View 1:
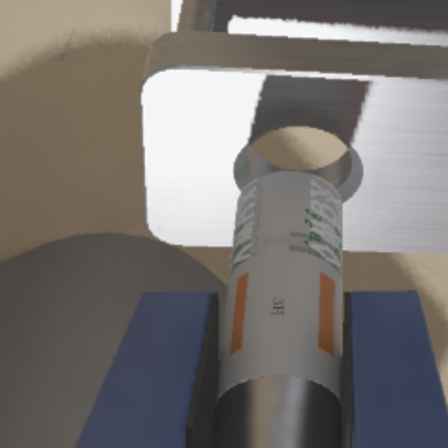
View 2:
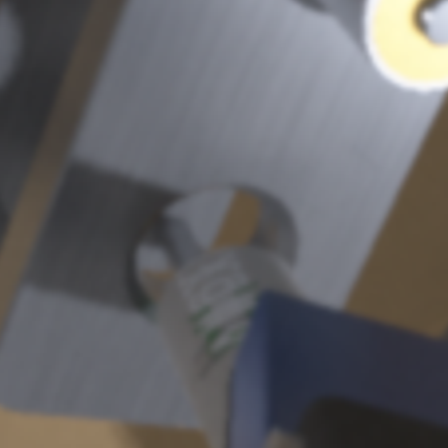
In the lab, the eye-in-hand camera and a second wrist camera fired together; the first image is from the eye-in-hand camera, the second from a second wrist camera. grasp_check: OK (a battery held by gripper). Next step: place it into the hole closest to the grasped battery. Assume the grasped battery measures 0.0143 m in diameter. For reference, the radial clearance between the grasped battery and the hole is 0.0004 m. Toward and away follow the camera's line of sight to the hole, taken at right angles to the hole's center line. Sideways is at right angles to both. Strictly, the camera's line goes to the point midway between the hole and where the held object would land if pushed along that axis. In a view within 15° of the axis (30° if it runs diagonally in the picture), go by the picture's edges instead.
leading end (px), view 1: [290, 204]
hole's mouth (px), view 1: [298, 172]
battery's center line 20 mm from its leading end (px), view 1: [282, 332]
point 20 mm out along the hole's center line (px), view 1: [292, 291]
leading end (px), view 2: [225, 304]
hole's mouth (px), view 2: [213, 260]
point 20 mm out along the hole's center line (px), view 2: [280, 385]
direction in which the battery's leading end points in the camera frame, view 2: [-0.35, -0.52, 0.78]
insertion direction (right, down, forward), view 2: [-0.35, -0.52, 0.78]
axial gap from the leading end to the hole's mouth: 6.2 mm
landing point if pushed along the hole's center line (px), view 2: [206, 268]
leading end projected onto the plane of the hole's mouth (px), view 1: [291, 170]
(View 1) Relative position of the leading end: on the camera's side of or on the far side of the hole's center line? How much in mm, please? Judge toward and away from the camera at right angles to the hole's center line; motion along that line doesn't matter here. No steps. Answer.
0.4 mm to the camera's side
